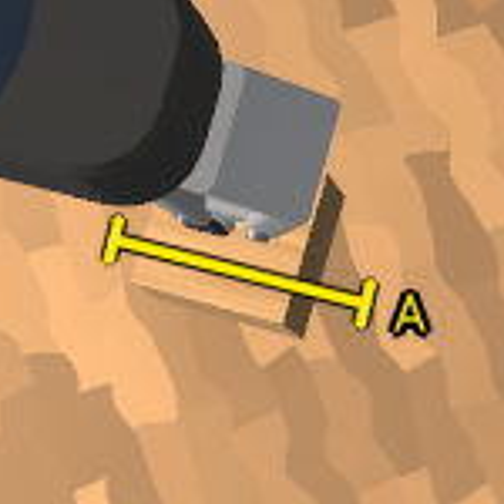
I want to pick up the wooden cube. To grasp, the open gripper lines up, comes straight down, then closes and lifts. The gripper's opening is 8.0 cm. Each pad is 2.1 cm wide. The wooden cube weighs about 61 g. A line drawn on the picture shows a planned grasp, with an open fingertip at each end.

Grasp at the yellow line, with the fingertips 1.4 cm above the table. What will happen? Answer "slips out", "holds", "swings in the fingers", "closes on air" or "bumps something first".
holds
